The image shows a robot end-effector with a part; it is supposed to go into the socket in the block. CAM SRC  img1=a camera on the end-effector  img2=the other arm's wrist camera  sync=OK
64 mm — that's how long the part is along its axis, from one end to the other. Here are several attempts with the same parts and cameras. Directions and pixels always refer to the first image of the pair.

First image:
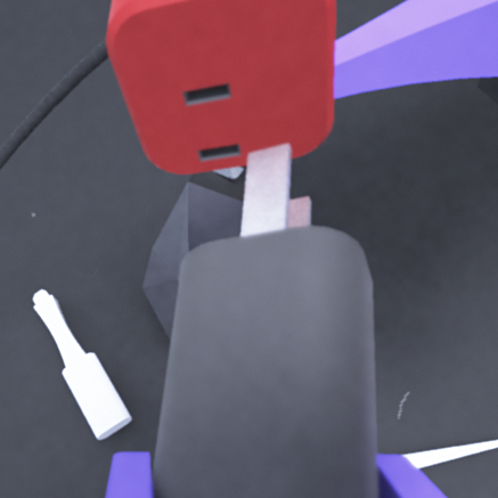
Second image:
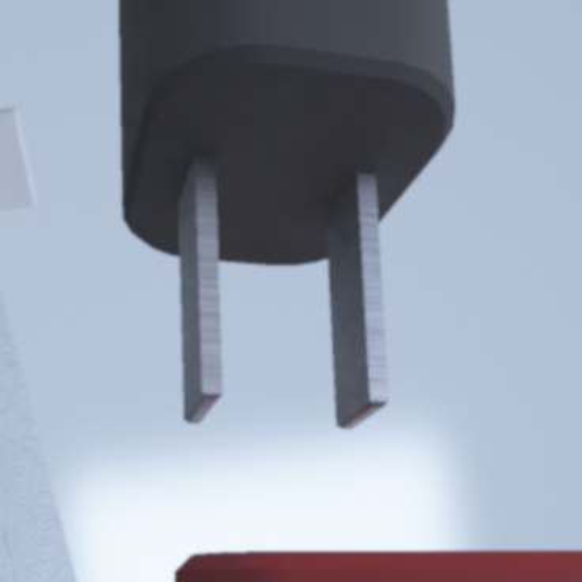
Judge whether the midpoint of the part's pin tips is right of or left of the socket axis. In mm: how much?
10.9 mm right
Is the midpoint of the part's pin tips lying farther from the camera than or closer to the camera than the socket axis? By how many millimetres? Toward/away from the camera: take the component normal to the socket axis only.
2.3 mm farther
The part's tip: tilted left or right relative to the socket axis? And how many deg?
5 deg right
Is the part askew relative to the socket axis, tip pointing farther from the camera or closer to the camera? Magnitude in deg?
2 deg closer

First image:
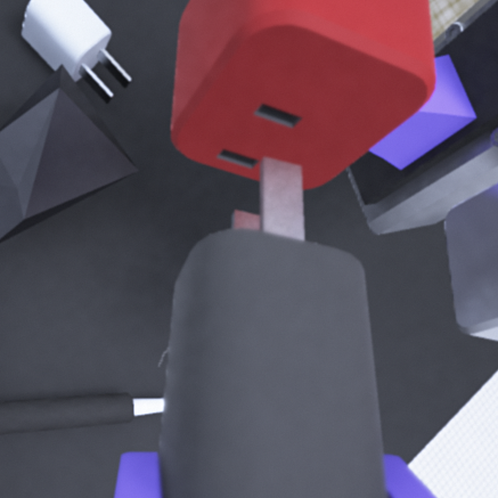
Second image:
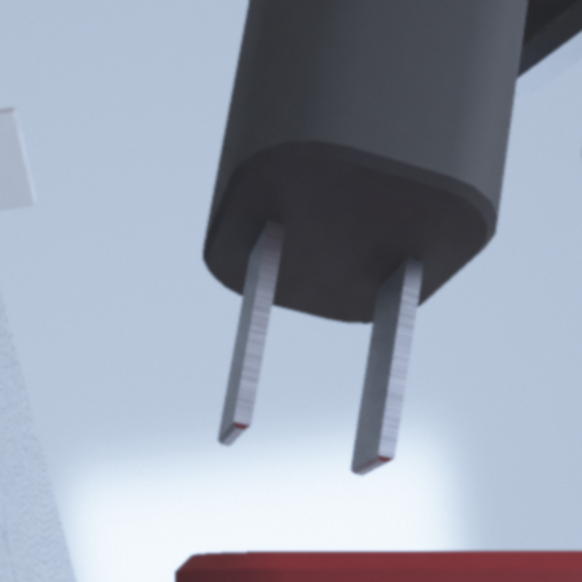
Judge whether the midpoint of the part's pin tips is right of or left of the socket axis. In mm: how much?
1.5 mm right
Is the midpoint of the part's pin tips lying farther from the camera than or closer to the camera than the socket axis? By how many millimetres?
1.7 mm farther
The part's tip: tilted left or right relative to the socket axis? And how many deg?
1 deg left
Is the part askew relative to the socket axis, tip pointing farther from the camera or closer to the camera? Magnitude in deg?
11 deg farther

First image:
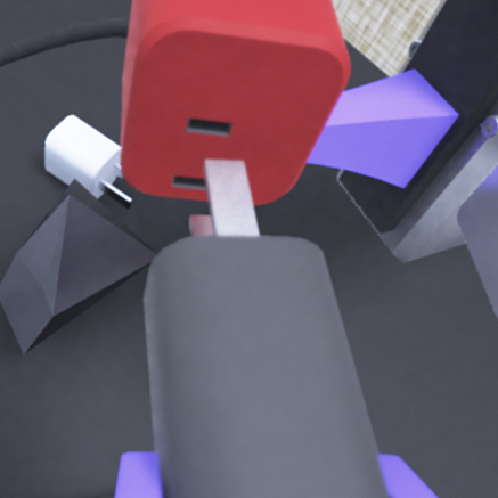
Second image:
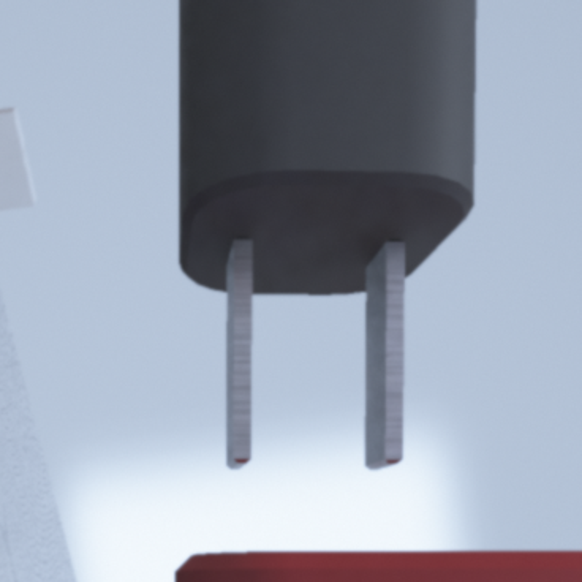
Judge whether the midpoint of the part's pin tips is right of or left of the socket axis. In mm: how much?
1.9 mm right
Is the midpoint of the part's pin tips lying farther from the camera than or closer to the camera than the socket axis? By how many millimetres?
0.5 mm farther
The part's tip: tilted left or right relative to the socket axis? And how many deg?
3 deg left
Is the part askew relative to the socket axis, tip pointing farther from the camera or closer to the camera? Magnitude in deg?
1 deg closer

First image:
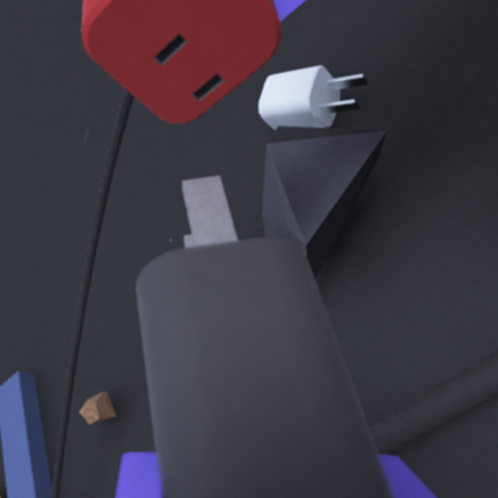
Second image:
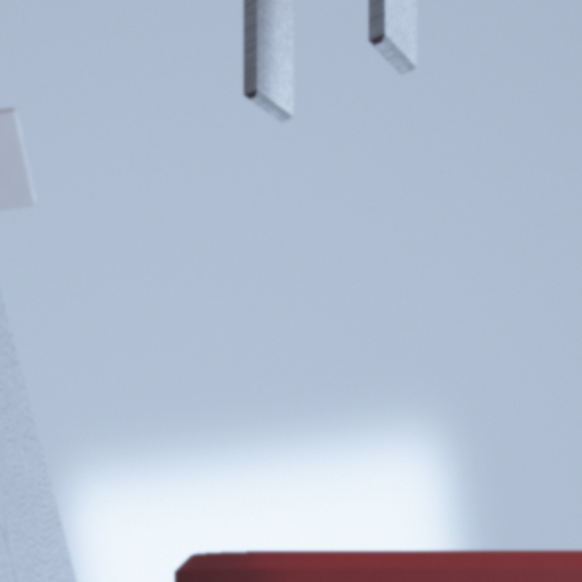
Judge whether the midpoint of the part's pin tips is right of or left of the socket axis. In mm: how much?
1.2 mm left
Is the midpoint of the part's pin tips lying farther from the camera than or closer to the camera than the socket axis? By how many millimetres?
1.7 mm closer
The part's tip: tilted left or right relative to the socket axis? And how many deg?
4 deg left
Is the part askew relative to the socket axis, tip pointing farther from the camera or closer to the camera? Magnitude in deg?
2 deg farther

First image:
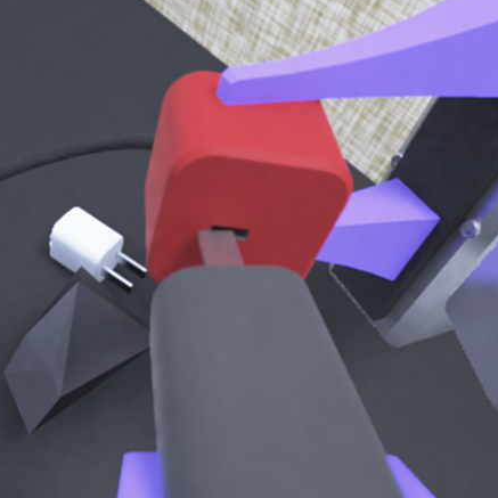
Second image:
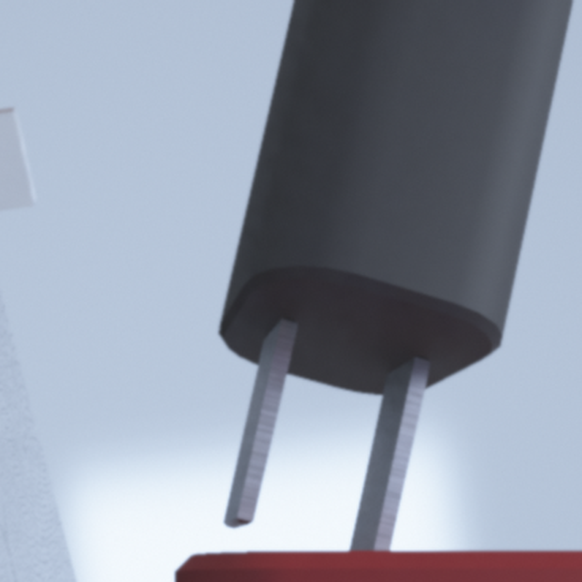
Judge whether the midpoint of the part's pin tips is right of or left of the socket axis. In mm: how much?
1.6 mm left
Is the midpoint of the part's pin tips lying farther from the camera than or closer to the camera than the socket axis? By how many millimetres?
0.5 mm closer
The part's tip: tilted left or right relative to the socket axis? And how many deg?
4 deg left
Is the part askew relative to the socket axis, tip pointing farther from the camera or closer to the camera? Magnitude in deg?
12 deg farther
